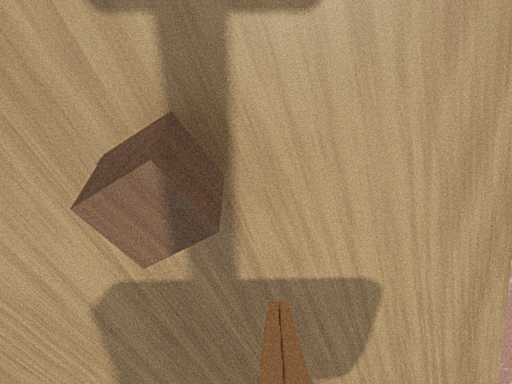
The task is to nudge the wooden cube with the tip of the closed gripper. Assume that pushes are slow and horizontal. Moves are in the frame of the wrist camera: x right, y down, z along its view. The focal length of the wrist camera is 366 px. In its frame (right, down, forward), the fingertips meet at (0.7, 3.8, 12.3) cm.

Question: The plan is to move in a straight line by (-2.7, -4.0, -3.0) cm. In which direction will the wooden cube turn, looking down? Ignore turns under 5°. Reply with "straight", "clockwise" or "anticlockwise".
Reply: anticlockwise
